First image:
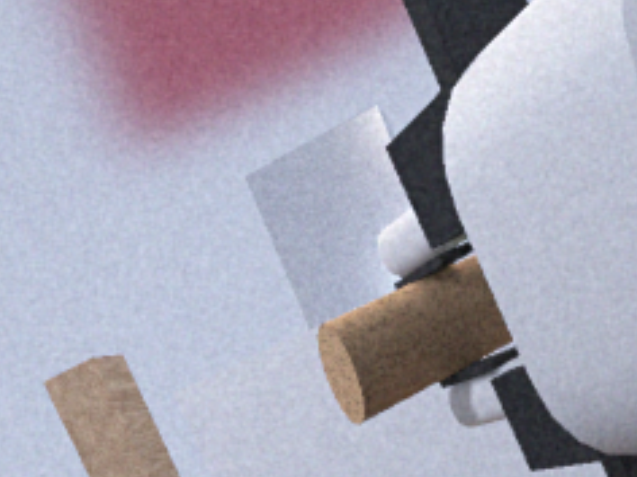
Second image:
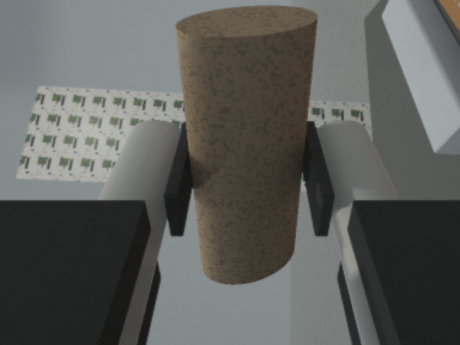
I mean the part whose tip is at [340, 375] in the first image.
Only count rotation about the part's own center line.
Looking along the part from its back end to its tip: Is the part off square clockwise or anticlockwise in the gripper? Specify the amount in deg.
17° anticlockwise
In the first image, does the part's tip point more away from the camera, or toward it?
toward
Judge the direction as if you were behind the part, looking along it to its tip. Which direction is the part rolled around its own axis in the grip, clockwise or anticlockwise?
anticlockwise
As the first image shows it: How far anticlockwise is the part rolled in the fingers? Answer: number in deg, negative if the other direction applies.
-17
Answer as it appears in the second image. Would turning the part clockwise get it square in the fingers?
yes
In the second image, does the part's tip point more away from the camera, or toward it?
away
